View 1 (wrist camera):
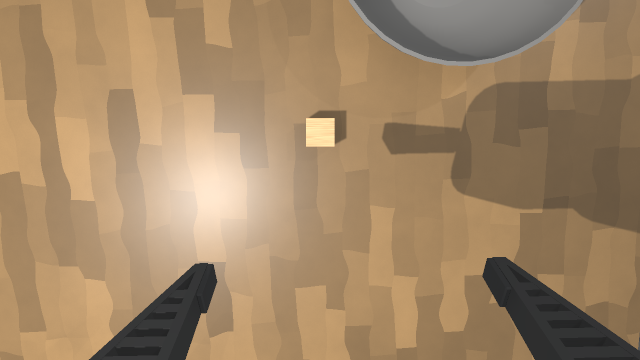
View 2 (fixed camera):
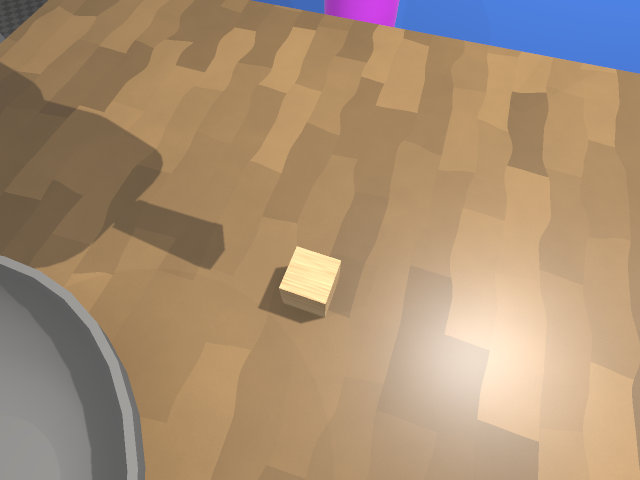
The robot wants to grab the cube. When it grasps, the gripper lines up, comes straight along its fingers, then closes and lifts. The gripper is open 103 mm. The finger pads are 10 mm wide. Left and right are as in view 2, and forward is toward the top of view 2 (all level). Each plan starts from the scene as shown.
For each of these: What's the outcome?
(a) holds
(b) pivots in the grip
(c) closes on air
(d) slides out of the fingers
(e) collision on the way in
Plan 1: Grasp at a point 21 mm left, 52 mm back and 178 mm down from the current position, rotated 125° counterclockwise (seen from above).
d
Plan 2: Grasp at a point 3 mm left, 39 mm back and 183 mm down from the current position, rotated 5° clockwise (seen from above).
a
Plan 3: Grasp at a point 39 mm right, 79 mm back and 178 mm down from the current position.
e
